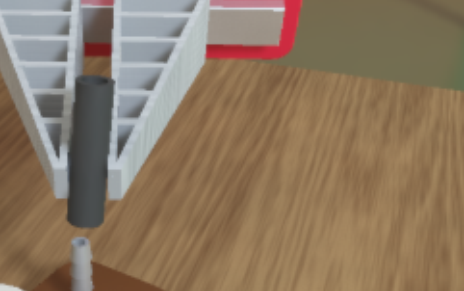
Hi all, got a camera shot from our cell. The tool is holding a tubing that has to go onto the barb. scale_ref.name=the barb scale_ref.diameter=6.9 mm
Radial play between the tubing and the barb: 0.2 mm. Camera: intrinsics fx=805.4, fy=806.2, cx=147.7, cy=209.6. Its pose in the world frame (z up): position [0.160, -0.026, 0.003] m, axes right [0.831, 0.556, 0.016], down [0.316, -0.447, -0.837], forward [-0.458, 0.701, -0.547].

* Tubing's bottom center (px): [85, 220]
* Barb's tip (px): [80, 241]
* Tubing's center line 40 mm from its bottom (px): [94, 88]
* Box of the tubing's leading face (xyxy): [66, 212, 103, 229]
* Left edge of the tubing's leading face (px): [66, 219]
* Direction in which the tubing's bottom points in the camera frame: [-0.10, 0.90, 0.42]
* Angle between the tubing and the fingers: 65.8 degrees
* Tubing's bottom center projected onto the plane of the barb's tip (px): [85, 244]
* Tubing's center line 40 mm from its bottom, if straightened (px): [81, 95]
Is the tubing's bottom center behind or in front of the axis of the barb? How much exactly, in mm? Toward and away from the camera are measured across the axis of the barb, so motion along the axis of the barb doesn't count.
In front, 2 mm
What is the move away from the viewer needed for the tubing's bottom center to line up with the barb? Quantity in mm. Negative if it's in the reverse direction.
+2
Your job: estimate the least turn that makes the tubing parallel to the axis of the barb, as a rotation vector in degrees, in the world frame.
[10, 1, 0]
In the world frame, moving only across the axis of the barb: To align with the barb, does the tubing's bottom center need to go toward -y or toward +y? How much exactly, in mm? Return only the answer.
0 mm
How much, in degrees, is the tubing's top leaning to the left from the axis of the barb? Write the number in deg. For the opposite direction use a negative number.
-5.3
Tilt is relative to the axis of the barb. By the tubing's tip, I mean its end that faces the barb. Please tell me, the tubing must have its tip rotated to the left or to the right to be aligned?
To the right.
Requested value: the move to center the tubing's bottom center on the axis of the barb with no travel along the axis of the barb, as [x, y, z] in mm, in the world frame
[-2.3, 0.2, 0.0]
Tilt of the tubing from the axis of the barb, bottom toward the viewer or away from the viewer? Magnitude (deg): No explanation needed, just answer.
Toward, 7.9 degrees
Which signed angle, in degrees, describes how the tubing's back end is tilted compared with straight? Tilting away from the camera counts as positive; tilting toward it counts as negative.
+7.9°
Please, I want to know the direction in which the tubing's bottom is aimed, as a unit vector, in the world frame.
[0.01, -0.17, -0.99]
